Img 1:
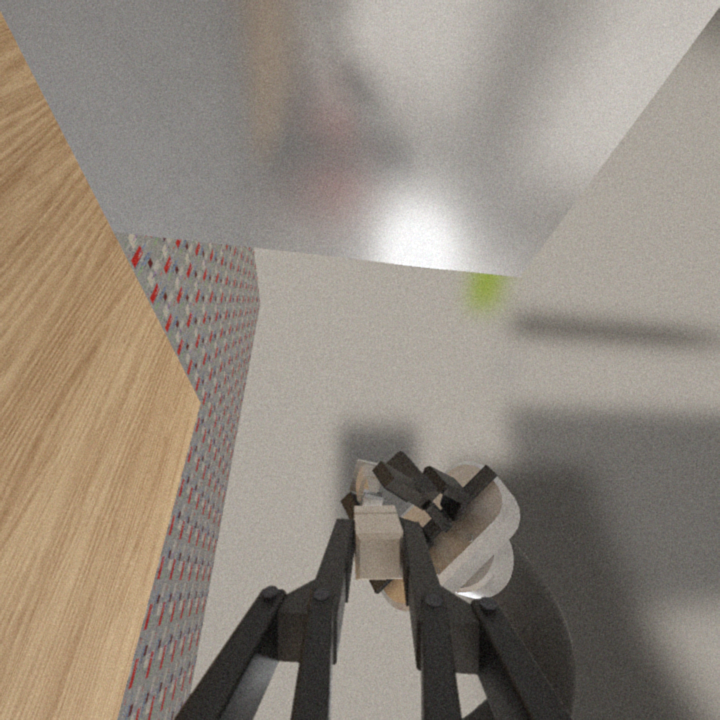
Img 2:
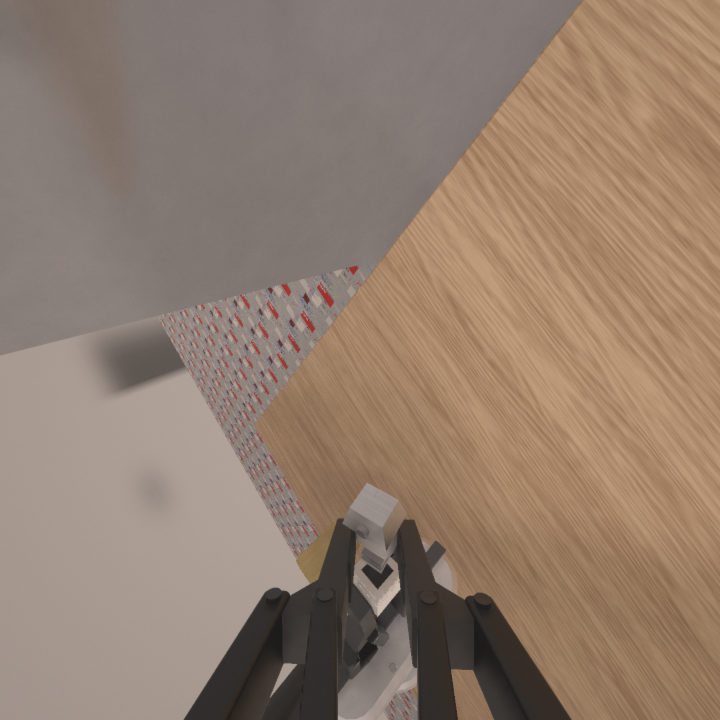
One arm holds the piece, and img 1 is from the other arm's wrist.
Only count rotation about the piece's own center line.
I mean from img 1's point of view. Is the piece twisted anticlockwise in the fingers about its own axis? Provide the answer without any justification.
yes
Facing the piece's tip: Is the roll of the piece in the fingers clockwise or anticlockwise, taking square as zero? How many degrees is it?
32° anticlockwise
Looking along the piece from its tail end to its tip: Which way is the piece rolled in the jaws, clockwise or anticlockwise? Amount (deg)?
32° clockwise
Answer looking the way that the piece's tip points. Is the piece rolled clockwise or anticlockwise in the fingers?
clockwise
